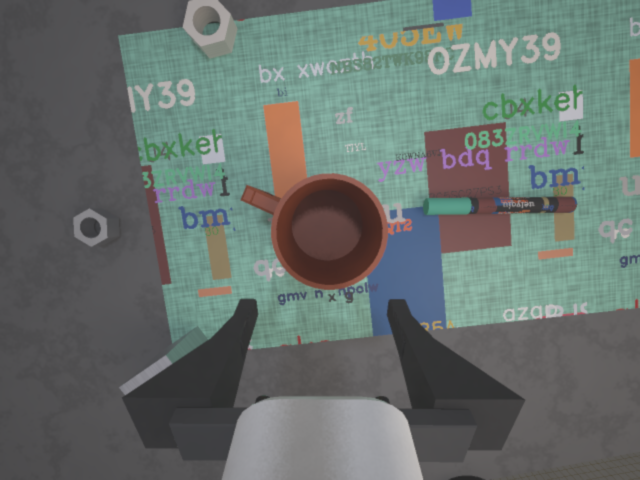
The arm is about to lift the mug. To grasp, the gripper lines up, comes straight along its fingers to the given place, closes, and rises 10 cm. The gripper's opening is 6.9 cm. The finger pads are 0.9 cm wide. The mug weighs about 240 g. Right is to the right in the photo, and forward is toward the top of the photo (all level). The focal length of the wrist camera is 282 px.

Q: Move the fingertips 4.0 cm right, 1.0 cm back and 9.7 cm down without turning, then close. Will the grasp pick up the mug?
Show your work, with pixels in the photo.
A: Open fingertips: [328, 281] and [407, 281]
Their height above the table: 4.5 cm
Way in: clear.
Between the pads: nothing. They close 0.5 cm to the side of it.
Answer: No.

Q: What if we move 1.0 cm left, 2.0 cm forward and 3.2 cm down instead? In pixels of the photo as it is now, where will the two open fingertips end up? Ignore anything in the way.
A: [253, 259] and [361, 259]

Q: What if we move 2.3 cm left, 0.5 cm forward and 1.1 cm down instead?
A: [221, 292] and [341, 292]

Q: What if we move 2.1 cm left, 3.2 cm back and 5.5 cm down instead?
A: [247, 323] and [340, 323]

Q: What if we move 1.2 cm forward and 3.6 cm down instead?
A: [269, 270] and [375, 270]
